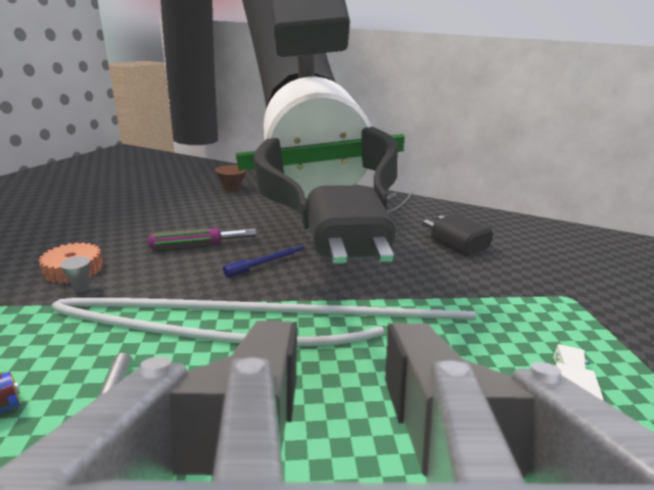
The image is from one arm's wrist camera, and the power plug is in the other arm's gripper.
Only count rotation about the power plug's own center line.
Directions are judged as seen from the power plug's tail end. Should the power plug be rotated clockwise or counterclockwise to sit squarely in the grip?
Clockwise

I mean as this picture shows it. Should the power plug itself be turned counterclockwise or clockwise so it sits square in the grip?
Counterclockwise

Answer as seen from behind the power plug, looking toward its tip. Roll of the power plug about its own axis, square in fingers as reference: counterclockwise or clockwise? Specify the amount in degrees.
Counterclockwise, 8°
